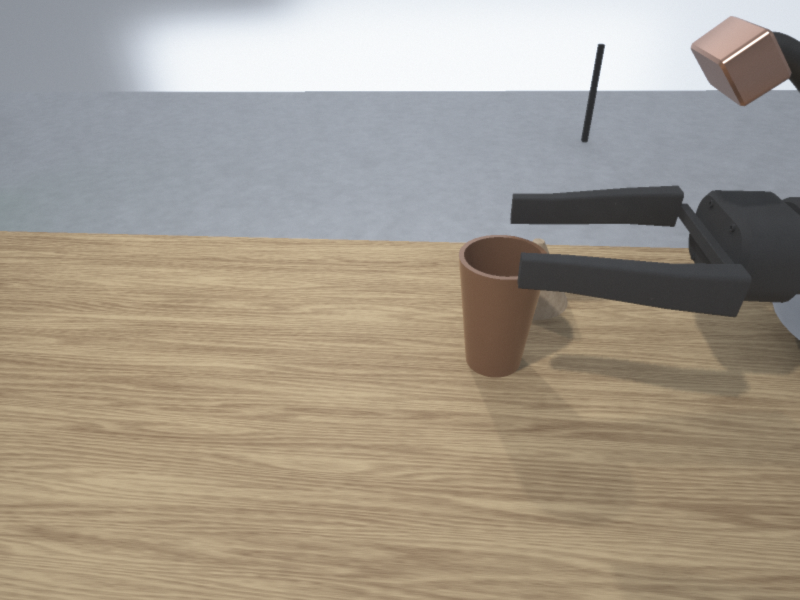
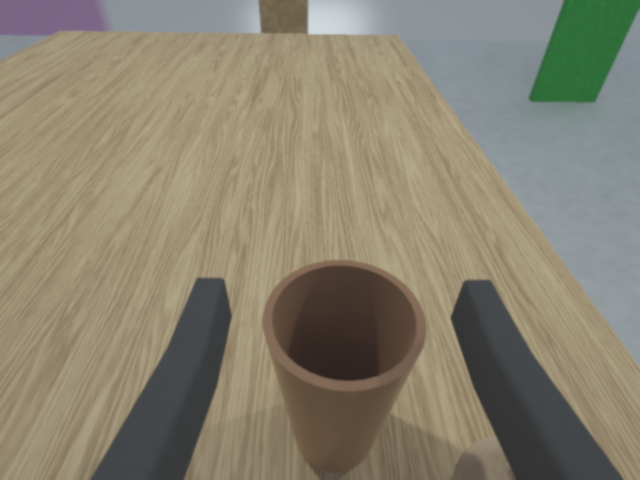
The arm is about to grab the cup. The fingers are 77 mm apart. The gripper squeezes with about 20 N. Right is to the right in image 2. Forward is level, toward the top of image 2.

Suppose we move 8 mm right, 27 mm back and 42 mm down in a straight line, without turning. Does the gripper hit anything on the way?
No.
